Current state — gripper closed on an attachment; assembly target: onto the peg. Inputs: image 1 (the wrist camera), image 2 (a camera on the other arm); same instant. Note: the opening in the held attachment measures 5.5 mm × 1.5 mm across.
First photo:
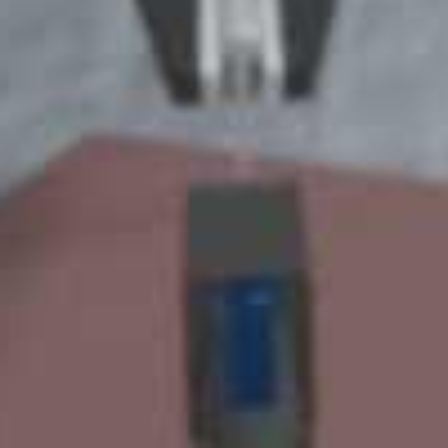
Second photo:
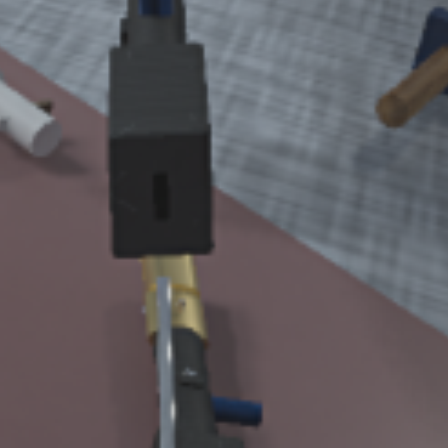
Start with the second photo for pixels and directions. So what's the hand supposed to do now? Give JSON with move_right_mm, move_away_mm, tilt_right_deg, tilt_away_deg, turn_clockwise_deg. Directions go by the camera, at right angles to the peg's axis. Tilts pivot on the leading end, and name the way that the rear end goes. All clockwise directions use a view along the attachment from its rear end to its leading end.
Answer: {"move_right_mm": 0.0, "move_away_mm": 0.0, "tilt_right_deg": 0, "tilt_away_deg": 0, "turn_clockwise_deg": 0}
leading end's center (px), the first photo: (246, 256)
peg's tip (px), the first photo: (244, 181)
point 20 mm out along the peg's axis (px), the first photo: (246, 270)
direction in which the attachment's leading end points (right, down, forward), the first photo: [-0.09, -0.17, 0.98]
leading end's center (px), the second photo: (161, 196)
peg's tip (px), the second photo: (164, 299)
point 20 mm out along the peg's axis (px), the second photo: (160, 180)
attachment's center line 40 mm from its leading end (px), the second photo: (156, 19)
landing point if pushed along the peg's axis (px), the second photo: (164, 299)
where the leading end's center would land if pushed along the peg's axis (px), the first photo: (244, 181)

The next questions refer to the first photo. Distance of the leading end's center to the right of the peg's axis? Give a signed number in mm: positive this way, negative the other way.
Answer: 0
